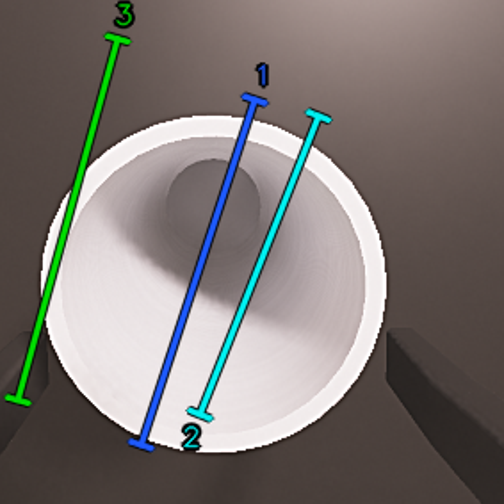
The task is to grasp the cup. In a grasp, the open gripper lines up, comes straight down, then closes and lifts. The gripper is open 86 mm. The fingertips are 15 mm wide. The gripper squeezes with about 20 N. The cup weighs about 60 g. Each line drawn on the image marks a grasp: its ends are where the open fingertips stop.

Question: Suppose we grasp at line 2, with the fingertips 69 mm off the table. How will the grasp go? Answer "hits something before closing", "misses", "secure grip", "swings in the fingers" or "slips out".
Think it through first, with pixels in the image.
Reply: Open fingertips: (199, 414) and (318, 116)
Way in: clear.
The fingers overlap it by 46 mm from their tips.
Width at the pads: 55 mm
Once gripped, the pads press on it about 10° from head-on.
Weight: about 60 g
Center of mass: (213, 230), 14 mm horizontally from the middle of where it's gripped
The pads can hold that.
Answer: secure grip
